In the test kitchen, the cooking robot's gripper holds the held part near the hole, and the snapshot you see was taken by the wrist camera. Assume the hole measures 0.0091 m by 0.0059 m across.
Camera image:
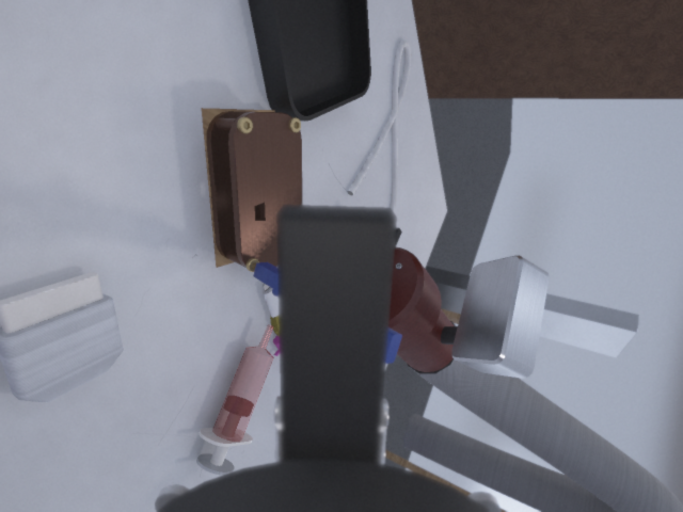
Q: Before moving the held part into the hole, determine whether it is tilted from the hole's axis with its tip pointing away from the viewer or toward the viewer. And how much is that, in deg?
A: away, 6°

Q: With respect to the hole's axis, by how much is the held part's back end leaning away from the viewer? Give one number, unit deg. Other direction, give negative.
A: -6

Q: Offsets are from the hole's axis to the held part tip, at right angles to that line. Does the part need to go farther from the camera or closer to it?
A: Closer to the camera, by 9.1 mm.

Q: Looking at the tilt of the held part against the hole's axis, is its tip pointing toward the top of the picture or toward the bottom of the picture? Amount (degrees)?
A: up, 3°

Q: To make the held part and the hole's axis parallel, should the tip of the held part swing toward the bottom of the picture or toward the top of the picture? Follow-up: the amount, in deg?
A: down, 3°

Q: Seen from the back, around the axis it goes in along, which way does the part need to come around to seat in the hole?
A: Counterclockwise

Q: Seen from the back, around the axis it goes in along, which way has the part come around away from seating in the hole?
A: Clockwise
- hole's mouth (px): [260, 212]
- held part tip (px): [259, 270]
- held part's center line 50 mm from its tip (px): [326, 309]
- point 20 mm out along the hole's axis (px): [288, 220]
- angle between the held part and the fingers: 41°
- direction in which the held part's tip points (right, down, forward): [-0.66, -0.26, 0.70]
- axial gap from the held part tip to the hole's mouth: 4.1 mm
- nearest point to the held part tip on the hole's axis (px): [265, 214]
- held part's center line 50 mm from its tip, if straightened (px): [336, 305]
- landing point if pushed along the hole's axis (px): [254, 267]
